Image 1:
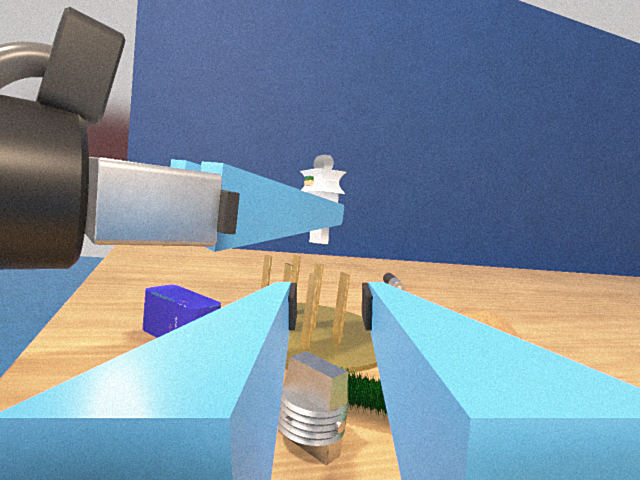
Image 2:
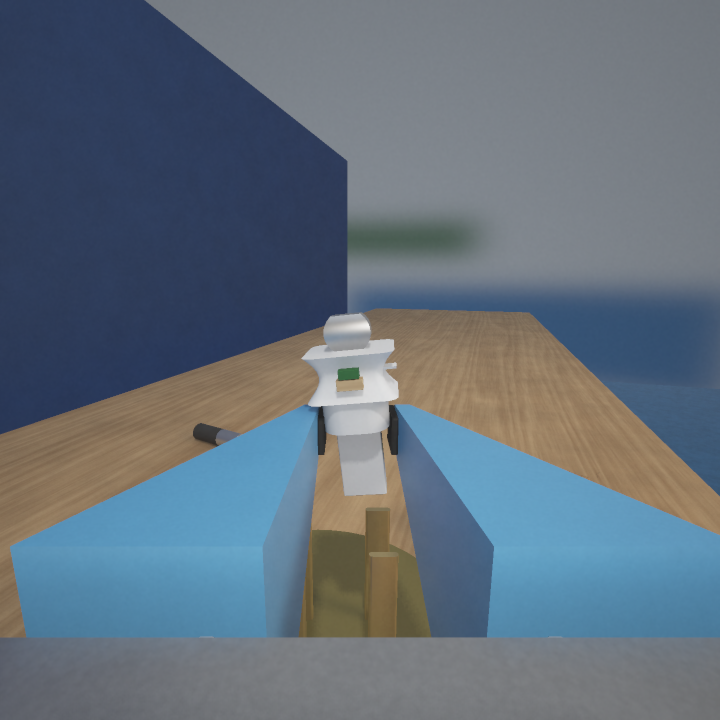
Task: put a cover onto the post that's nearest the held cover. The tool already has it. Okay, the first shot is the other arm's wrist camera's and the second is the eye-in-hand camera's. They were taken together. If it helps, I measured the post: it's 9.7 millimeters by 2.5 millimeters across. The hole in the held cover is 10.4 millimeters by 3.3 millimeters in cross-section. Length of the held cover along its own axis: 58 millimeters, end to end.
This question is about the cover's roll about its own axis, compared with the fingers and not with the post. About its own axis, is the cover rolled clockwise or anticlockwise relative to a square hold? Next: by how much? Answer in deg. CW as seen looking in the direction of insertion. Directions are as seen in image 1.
Clockwise, 6°

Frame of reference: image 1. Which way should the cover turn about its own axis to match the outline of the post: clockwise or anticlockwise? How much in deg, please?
Anticlockwise, 6°

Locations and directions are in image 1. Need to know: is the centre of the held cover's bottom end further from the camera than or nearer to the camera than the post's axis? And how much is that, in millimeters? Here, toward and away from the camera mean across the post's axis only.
Further, 7.4 mm

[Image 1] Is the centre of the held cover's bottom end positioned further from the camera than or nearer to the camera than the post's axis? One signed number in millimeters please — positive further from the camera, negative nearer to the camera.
7.4

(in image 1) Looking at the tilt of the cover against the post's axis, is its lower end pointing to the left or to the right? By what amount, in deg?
Right, 4°

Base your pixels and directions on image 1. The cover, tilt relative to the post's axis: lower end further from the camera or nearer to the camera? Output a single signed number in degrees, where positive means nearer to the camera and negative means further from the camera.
5

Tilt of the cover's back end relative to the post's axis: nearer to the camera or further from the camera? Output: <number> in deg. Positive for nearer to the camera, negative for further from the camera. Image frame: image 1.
-5

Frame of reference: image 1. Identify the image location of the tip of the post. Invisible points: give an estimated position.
(314, 274)

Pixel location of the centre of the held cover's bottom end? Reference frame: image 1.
(318, 243)

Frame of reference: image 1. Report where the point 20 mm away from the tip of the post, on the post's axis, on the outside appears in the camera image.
(318, 245)

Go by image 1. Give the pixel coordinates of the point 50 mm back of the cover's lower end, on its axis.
(323, 168)

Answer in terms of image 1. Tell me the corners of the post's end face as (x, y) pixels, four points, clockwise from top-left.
(308, 273), (311, 273), (320, 276), (317, 276)

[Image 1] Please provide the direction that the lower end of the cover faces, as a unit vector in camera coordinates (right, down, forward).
[-0.06, 1.00, 0.04]

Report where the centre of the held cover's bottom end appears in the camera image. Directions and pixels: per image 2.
(365, 490)

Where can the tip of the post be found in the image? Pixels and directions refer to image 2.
(383, 554)

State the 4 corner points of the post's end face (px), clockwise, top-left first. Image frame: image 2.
(368, 551), (397, 551), (398, 556), (369, 556)

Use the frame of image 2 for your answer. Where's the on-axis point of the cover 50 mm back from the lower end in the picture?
(348, 340)

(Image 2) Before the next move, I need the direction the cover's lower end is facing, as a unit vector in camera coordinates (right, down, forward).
[0.11, 0.97, 0.20]

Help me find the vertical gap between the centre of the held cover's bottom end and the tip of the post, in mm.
20.4 mm

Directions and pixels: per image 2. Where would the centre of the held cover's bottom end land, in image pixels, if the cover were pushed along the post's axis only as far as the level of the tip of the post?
(365, 545)

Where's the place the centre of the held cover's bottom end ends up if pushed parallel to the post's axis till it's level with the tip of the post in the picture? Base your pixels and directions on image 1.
(314, 272)

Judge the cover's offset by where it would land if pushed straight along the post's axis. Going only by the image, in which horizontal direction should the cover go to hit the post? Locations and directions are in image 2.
Rightward

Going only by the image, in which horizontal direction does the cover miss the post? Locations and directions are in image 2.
Leftward
